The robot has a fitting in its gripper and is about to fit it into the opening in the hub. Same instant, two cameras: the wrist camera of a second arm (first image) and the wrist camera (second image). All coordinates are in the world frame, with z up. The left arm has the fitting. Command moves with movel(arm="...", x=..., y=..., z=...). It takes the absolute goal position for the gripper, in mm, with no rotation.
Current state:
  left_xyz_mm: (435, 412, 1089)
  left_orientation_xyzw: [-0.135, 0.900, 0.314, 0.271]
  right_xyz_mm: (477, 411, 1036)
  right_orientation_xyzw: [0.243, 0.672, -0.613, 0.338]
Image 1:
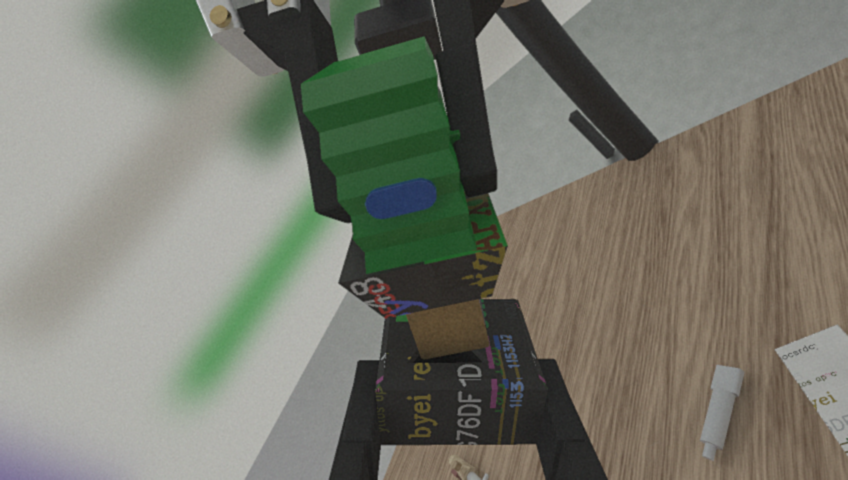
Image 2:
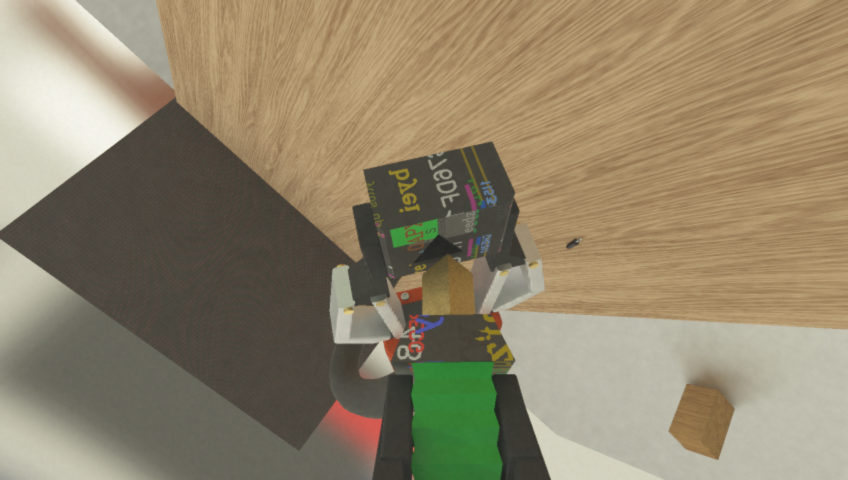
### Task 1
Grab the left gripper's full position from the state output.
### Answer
(435, 412, 1089)
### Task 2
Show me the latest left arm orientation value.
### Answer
[-0.135, 0.900, 0.314, 0.271]
